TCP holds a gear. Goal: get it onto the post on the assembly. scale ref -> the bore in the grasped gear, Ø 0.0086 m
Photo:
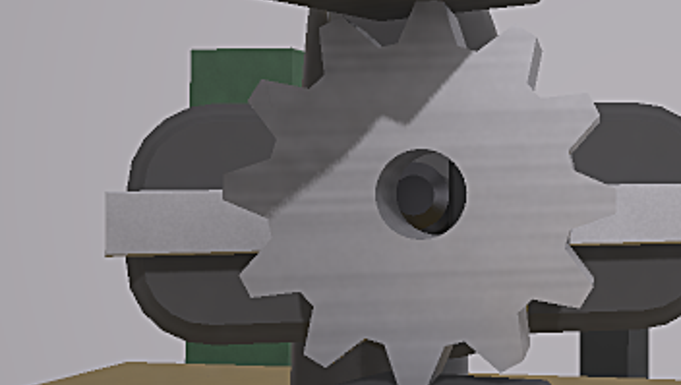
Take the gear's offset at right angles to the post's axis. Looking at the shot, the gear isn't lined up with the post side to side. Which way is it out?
Right
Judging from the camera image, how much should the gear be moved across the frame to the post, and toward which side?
2.6 mm toward the left
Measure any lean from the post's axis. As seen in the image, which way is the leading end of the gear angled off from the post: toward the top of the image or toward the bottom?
top
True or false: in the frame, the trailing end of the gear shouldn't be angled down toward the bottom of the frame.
True
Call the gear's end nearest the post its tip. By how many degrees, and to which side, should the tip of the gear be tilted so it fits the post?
7.4° to the left
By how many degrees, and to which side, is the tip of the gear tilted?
7.4° to the right
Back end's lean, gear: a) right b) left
b
